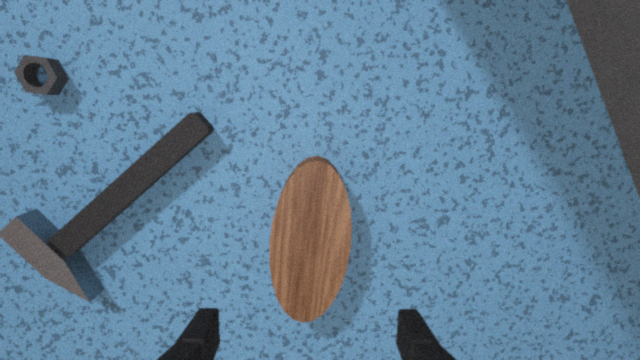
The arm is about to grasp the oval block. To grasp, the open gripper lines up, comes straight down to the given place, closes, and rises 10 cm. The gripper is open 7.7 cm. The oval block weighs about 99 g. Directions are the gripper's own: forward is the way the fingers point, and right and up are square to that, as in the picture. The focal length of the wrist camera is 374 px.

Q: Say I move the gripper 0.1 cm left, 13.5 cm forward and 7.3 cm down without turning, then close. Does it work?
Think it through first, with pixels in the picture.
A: Open fingertips: [261, 310] and [354, 311]
Their height above the table: 1.0 cm
Way in: clear.
The fingers overlap it by 1.7 cm from their tips.
They meet a corner or a slope.
That's too steep for friction to hold.
Answer: No
